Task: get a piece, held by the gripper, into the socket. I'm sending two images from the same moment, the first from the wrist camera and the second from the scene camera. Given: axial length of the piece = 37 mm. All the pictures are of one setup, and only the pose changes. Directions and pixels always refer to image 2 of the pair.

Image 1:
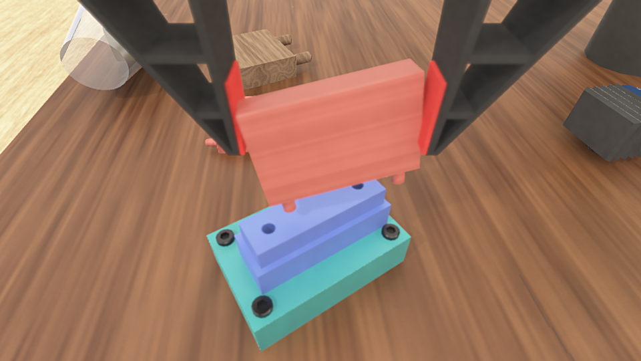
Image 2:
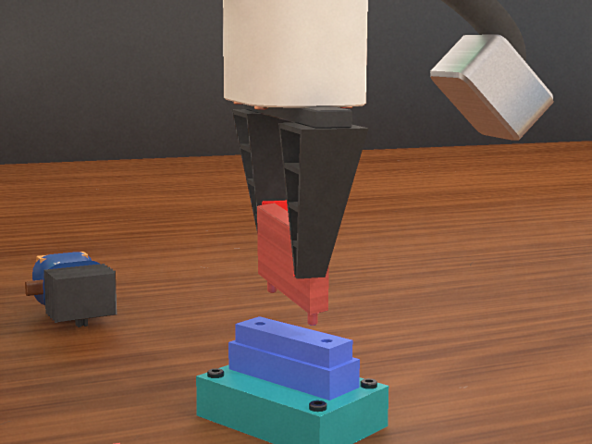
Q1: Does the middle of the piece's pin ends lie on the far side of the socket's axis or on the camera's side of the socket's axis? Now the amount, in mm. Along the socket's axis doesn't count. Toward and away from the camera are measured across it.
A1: Far side, 9.3 mm
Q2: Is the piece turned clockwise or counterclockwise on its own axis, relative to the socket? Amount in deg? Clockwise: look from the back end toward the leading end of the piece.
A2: Clockwise, 21.0°
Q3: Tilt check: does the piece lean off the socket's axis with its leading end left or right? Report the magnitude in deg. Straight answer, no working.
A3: Right, 0.2°
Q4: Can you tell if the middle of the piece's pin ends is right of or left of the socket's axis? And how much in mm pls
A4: Left, 0.3 mm
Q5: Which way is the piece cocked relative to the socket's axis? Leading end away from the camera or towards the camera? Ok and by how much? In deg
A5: Away, 9.5°

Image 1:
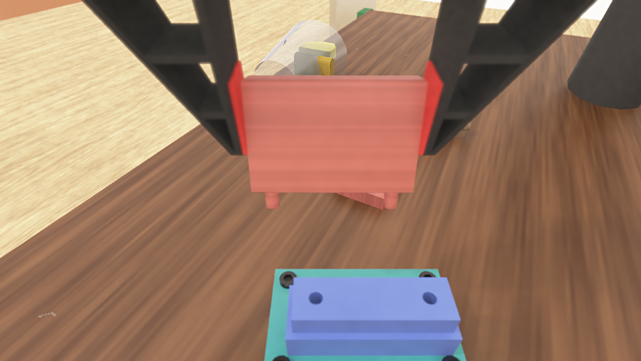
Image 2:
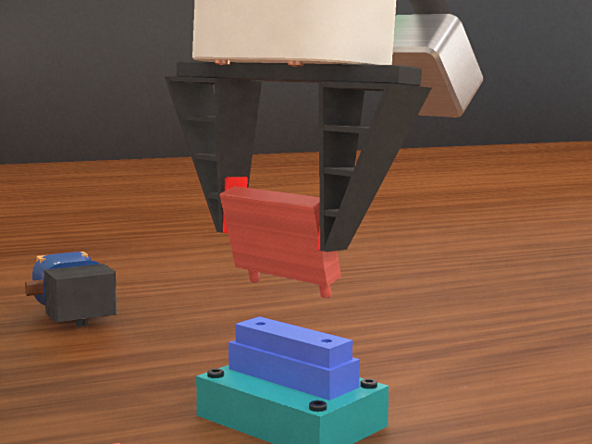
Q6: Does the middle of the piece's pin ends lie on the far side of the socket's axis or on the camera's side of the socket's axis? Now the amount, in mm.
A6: Camera's side, 20.4 mm
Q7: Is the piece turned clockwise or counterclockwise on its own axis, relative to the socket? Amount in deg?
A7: 0.0°
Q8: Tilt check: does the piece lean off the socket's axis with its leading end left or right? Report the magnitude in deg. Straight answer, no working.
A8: Right, 10.1°
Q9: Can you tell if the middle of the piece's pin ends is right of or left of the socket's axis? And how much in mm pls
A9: Left, 1.0 mm
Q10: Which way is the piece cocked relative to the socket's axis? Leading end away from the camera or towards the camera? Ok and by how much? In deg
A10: Away, 11.7°

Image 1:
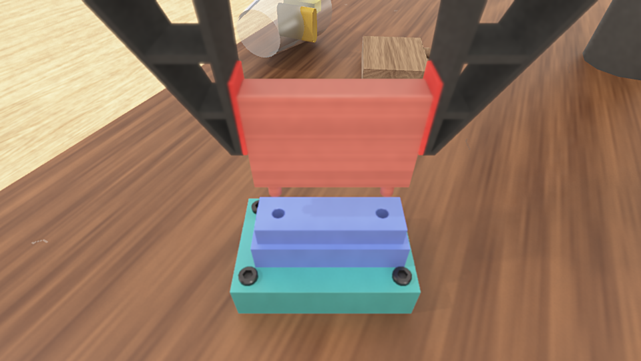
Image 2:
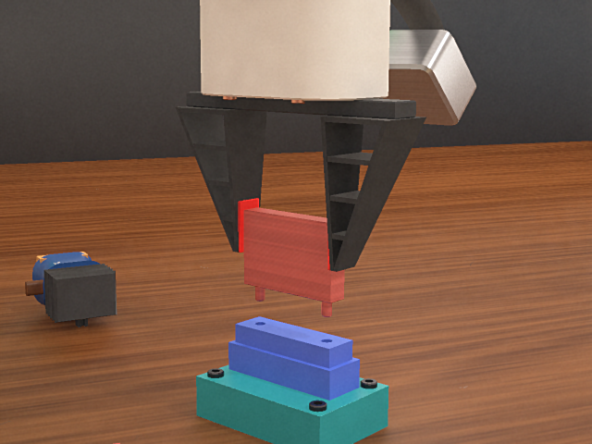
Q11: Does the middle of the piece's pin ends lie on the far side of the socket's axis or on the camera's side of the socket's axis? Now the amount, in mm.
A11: 0.0 mm
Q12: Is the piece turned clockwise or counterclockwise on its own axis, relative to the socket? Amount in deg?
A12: 0.0°
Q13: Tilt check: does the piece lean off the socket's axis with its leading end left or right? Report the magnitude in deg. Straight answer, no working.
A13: 0.0°
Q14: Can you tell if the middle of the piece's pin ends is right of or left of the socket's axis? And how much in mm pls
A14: 0.0 mm
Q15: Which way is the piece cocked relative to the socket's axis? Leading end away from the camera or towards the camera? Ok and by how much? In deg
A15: 0.0°

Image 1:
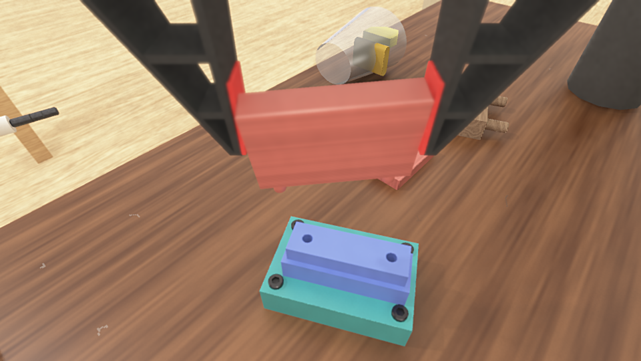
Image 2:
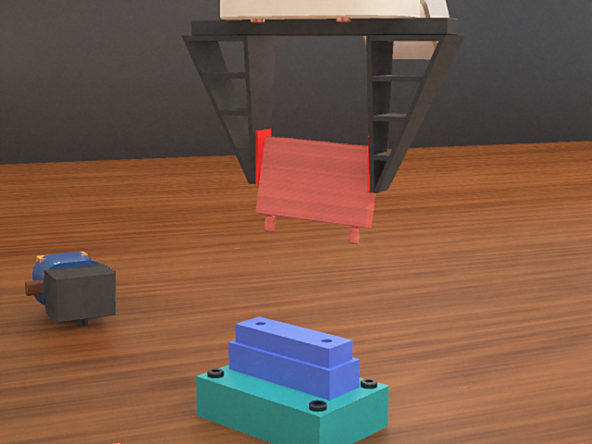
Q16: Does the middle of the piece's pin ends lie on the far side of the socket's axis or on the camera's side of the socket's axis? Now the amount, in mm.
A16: Camera's side, 1.9 mm
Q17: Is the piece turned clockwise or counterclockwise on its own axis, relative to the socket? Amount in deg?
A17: Counterclockwise, 19.4°
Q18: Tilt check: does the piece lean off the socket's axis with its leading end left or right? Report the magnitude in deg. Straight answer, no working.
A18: Left, 7.0°
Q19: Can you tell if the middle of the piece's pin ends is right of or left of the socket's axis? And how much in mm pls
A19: Right, 6.8 mm
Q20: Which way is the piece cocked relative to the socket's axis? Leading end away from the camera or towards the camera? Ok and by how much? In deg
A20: Towards, 9.4°
